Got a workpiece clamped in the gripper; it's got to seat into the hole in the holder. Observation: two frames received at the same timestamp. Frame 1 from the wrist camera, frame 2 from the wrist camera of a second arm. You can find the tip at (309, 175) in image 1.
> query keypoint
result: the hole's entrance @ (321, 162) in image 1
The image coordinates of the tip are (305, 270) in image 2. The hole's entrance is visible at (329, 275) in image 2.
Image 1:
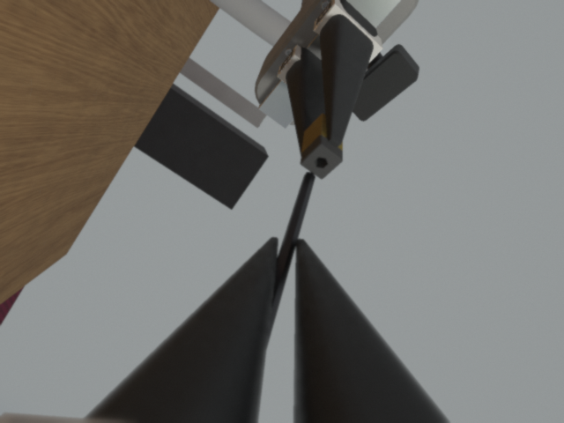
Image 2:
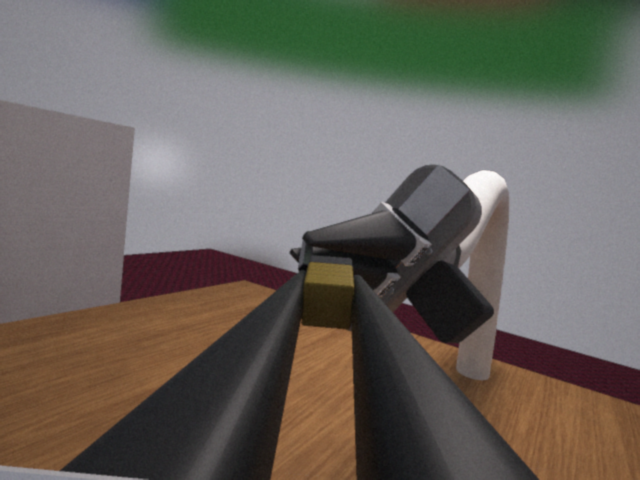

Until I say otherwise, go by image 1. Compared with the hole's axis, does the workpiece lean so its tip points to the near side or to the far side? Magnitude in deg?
1.0° to the far side

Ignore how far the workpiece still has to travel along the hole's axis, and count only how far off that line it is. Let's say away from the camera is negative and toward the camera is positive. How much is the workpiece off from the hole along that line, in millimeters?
-6 mm

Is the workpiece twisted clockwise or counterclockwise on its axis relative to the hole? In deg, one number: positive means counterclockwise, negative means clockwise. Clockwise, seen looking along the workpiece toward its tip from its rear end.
11.0

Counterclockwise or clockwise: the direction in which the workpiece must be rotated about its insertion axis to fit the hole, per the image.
clockwise

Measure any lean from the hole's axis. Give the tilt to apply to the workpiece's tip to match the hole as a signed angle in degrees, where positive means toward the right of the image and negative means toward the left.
-6.6°

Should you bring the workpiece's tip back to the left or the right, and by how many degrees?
The left, 6.6°
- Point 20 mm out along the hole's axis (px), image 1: (318, 196)
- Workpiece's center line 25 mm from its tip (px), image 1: (297, 217)
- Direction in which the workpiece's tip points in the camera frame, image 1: [0.23, -0.65, 0.73]
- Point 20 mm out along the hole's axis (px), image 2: (331, 256)
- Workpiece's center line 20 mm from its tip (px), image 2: (306, 257)
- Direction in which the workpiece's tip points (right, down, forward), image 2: [0.01, 0.15, -0.99]
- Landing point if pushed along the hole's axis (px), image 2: (305, 271)
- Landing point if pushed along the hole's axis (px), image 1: (309, 175)
